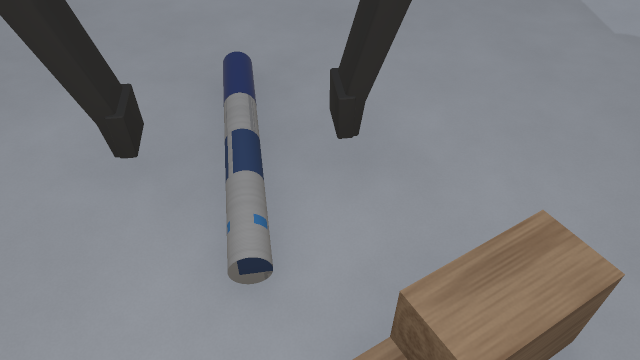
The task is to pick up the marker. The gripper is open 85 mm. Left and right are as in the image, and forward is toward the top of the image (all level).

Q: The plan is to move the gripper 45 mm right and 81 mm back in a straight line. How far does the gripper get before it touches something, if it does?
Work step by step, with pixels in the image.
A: Path of the gripper's tip: (239, 131) to (348, 288)
Height above the table: 15 mm to 15 mm
After 83 mm, a finger hits the stepped block at (518, 225).
Answer: About 83 mm
